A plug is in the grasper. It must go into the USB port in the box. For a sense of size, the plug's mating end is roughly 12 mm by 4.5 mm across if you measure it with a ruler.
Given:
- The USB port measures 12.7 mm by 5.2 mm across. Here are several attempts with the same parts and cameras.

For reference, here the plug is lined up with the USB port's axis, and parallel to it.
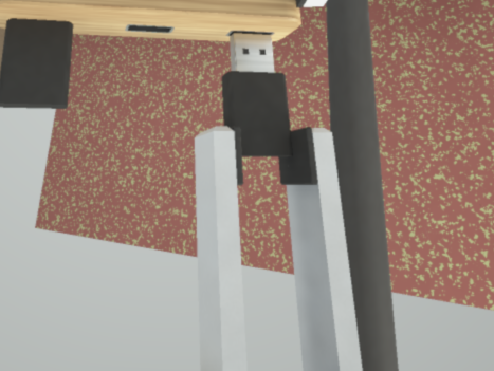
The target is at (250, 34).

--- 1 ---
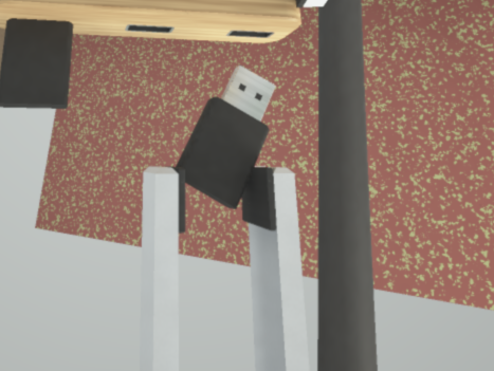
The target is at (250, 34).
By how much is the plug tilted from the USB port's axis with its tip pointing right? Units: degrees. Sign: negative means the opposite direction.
26.3
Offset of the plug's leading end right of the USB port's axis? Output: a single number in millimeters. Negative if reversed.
1
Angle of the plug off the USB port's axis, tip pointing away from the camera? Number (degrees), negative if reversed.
11.4

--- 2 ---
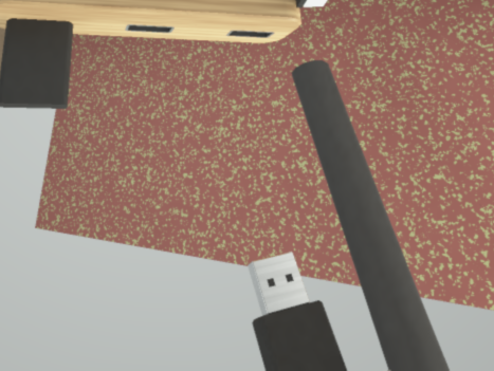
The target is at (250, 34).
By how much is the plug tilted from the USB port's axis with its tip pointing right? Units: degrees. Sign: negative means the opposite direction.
-15.5
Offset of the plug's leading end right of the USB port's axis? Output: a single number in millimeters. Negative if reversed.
1
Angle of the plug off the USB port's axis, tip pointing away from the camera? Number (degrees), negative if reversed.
14.2

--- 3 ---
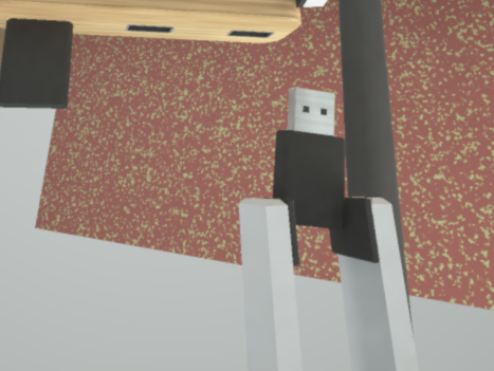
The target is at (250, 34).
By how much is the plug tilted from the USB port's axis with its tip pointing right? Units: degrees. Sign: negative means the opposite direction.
8.3
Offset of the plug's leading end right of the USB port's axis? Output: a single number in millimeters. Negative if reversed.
16
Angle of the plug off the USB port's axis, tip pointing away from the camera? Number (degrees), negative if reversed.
-2.6

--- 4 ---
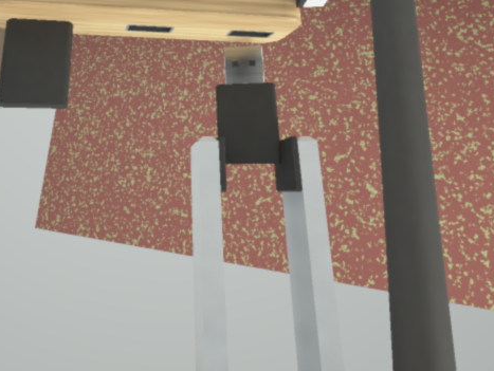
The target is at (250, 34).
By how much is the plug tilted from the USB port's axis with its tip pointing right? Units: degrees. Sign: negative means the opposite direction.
0.3
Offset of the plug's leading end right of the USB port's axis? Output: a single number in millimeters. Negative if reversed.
-3
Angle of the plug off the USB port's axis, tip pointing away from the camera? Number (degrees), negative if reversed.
-2.1
